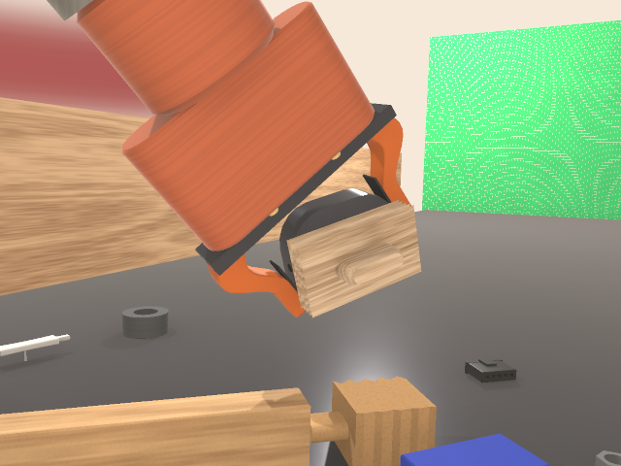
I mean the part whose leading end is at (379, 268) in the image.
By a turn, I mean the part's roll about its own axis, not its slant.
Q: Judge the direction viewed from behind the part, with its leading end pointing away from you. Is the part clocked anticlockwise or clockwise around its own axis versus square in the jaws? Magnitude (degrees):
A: Anticlockwise, 25°
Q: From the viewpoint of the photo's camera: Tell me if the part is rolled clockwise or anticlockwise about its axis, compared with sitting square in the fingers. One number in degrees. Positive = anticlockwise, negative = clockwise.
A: -25
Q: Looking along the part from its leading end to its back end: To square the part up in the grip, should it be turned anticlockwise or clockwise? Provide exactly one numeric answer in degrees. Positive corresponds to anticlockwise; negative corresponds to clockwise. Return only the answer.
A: 25
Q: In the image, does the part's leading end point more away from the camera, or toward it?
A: Toward
